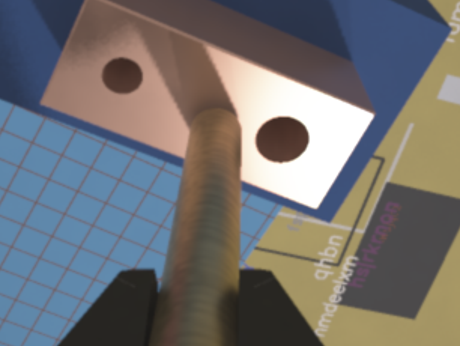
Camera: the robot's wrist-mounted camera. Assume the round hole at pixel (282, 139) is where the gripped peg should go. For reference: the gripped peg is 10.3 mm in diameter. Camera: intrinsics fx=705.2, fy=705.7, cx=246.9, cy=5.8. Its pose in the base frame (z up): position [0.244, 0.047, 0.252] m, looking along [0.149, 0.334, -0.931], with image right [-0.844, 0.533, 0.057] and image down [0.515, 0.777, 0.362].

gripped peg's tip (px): (216, 132)
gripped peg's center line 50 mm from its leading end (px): (199, 296)
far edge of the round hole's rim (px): (284, 163)
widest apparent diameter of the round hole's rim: 56 px
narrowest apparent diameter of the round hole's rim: 48 px
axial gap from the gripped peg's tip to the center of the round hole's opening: 2.1 mm
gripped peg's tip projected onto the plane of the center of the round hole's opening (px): (215, 127)
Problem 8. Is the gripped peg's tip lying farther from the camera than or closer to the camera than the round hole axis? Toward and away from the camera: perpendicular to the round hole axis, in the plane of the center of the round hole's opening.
closer
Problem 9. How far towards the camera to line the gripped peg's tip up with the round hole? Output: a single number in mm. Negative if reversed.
-4.7
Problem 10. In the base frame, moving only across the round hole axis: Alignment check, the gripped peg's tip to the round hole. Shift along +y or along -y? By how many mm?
+y, 10.0 mm
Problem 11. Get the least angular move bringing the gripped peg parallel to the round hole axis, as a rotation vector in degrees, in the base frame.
[-8, 1, 0]
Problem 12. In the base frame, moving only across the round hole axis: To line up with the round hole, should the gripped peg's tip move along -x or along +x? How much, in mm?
-x, 9.5 mm
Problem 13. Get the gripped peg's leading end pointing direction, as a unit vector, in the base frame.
[0.02, 0.14, -0.99]
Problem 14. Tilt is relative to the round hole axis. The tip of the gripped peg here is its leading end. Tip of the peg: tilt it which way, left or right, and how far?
2° to the left
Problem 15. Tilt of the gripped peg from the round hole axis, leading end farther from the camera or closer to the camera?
farther
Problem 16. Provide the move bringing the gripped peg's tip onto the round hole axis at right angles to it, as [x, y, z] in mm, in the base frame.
[-9.5, 10.0, 0.0]
